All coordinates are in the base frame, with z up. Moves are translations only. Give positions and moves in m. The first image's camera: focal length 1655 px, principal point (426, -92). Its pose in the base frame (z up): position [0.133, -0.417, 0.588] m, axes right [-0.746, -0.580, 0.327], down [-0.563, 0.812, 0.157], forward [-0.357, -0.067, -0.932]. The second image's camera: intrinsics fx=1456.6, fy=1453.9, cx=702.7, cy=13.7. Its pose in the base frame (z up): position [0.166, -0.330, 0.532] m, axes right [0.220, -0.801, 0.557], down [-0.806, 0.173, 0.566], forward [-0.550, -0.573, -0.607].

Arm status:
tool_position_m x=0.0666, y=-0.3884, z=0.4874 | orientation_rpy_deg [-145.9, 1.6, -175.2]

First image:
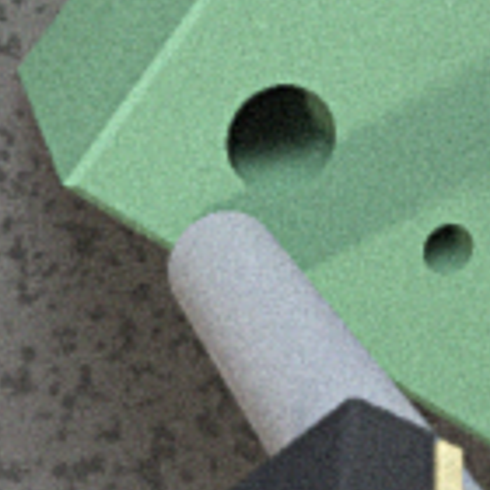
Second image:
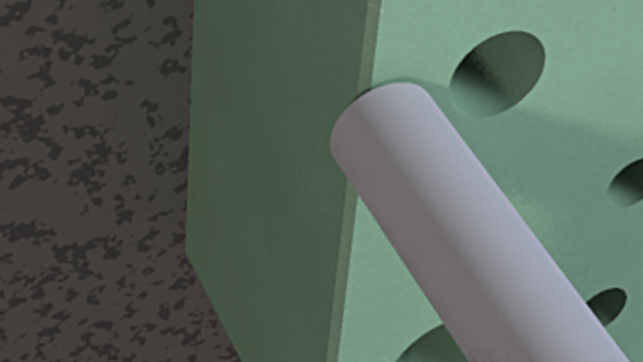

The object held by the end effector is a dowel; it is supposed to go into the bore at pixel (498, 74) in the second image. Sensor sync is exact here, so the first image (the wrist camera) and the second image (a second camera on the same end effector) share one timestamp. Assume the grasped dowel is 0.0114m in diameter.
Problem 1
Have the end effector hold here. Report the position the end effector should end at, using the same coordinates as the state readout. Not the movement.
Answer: x=0.0666, y=-0.3884, z=0.4874

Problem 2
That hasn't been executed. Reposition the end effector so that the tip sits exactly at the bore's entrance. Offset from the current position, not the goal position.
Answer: x=0.0023, y=-0.0137, z=-0.0013
